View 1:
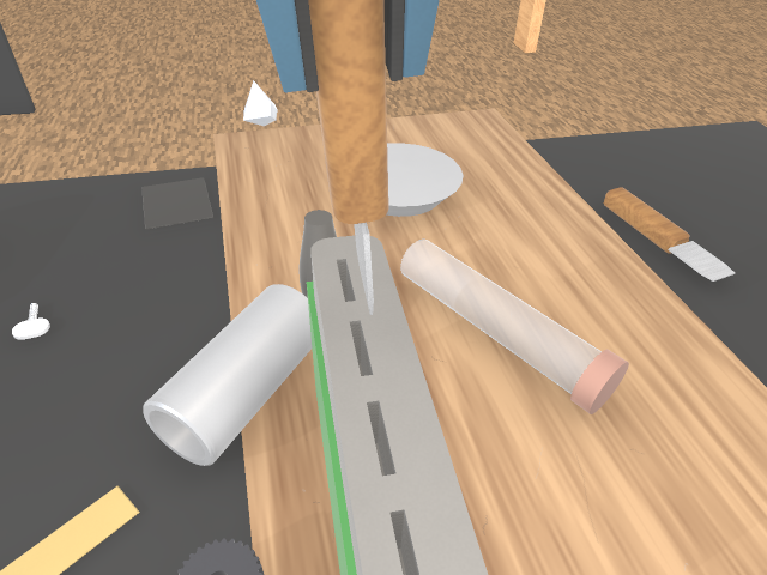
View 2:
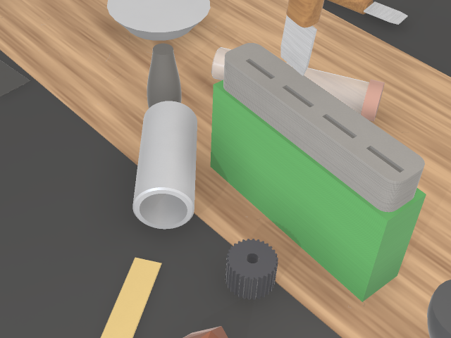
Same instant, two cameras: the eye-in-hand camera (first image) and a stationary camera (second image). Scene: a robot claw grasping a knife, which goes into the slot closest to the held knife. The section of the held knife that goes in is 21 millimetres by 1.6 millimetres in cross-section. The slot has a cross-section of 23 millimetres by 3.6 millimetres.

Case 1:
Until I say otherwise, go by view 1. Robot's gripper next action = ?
Swing the knife's top 3° right and 9° farther from the camera, pivoting on its lower end. Shift the knife 1.6 mm left and 11.0 mm closer to the camera. Then guide it straight in.
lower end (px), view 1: (366, 291)
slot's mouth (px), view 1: (360, 346)
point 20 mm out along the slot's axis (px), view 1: (360, 299)
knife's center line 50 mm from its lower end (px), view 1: (355, 158)
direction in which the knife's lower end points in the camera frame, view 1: [0.02, 0.63, 0.78]
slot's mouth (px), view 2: (297, 96)
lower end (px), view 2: (292, 66)
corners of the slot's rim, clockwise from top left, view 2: (281, 87), (286, 84), (314, 105), (309, 107)
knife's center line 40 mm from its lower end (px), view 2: (303, 11)
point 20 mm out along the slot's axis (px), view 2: (302, 67)
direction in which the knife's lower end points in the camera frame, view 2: [-0.07, 0.59, 0.80]
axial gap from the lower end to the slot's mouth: 13.1 mm
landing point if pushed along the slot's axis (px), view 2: (289, 84)
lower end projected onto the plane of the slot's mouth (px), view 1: (365, 321)
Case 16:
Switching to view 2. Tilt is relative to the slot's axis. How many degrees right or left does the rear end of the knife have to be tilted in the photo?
3° left.
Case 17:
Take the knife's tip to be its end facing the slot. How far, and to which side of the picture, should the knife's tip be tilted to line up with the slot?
3° to the right
